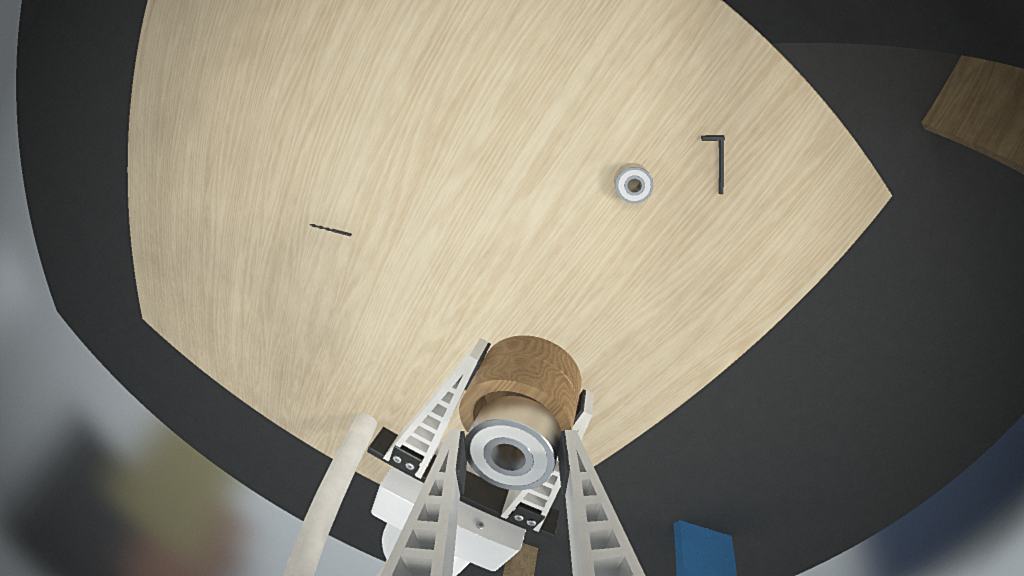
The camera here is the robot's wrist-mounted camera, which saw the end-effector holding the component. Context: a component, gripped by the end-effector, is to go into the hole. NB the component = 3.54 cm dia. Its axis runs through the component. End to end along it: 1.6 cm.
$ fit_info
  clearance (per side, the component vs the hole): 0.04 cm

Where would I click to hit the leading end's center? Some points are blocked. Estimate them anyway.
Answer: (518, 432)
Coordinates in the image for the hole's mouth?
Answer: (513, 424)
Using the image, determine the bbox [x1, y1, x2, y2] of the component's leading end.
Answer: [477, 396, 561, 464]
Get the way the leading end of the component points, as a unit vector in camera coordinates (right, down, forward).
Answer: [0.25, -0.28, 0.93]
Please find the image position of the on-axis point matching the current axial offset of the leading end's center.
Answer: (510, 432)
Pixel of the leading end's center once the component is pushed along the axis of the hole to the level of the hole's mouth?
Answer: (521, 424)
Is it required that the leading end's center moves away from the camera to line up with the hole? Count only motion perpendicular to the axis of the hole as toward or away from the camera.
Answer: yes
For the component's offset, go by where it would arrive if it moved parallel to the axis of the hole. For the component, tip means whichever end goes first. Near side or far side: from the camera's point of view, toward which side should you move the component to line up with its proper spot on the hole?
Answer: Far side
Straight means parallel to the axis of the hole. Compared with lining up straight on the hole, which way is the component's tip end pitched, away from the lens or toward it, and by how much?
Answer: Away from the lens, 10°
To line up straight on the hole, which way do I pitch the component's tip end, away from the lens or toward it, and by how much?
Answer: Toward the lens, 10°
